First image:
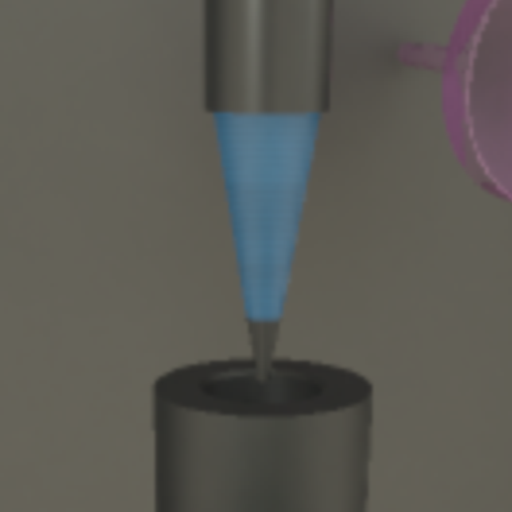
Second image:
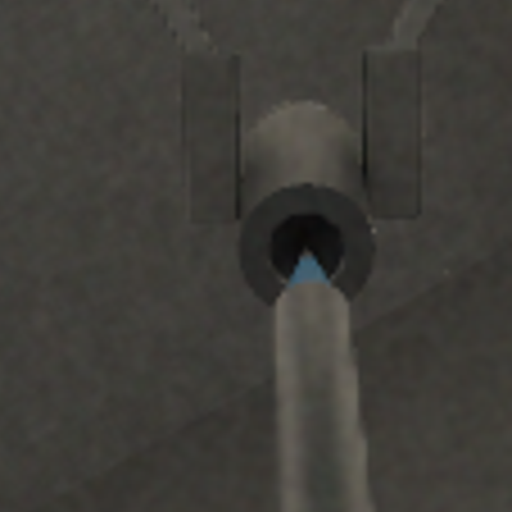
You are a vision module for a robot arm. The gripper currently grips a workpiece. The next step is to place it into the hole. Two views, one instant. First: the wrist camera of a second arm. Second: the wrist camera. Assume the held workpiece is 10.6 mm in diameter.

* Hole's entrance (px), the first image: [262, 385]
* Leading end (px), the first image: [262, 380]
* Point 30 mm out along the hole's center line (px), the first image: [268, 29]
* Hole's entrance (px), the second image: [306, 251]
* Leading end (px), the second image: [306, 253]
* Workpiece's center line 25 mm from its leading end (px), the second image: [311, 323]
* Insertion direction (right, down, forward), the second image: [-0.01, -0.58, 0.81]
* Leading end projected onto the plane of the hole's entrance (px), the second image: [306, 251]
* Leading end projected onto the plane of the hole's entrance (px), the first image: [262, 385]
